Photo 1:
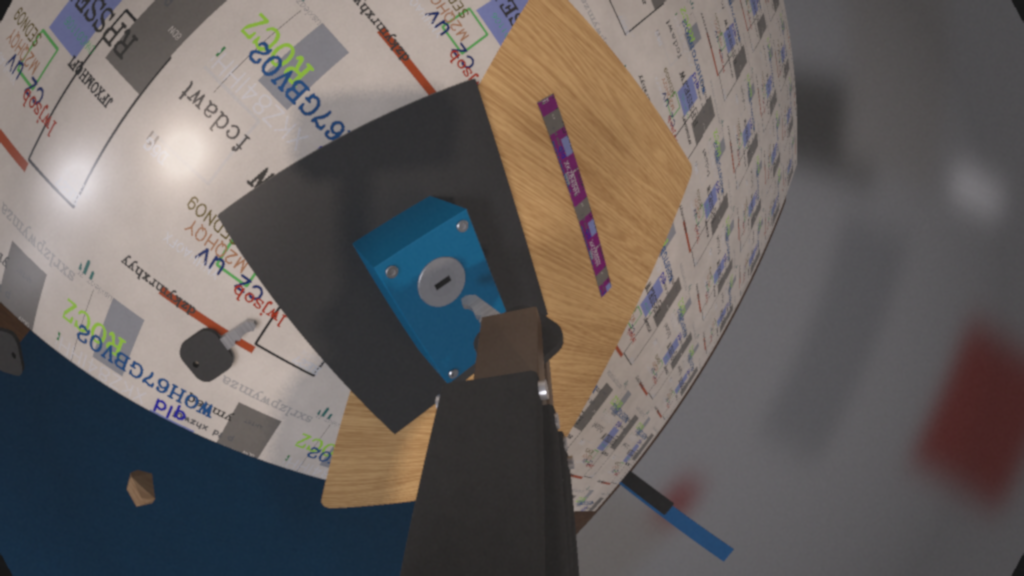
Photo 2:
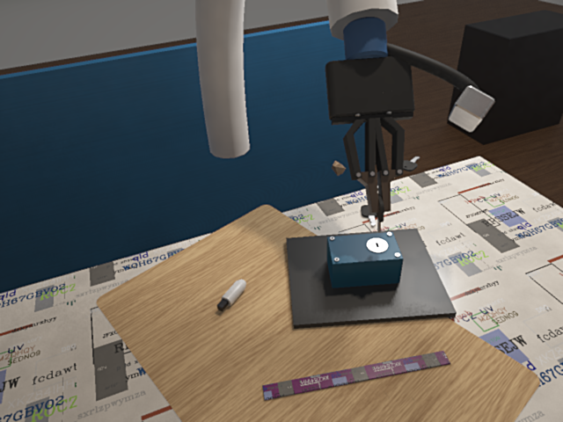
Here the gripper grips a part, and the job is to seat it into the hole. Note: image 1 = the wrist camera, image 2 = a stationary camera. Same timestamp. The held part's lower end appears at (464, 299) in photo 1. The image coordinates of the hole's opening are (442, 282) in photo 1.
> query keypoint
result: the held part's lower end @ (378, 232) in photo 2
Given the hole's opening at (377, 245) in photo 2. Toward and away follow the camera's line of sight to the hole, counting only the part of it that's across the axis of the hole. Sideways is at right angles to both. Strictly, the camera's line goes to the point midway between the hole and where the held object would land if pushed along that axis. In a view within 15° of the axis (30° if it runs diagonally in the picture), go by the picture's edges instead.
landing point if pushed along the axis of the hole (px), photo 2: (377, 245)
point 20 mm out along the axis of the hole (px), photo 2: (378, 231)
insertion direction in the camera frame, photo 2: [0.06, 0.80, 0.60]

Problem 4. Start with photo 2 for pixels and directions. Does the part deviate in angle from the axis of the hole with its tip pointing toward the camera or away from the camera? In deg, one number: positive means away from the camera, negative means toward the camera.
0.9

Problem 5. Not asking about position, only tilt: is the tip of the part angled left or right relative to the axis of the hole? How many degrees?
2.5° right

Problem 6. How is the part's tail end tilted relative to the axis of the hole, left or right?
left
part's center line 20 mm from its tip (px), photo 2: (379, 218)
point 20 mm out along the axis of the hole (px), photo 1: (465, 299)
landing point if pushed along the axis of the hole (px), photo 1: (442, 282)
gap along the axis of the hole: 20 mm
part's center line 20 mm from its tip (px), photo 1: (493, 321)
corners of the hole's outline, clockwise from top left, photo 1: (434, 285), (449, 274), (451, 280), (436, 290)

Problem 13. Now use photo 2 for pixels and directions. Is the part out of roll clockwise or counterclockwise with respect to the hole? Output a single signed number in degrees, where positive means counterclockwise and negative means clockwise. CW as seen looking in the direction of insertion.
0.0
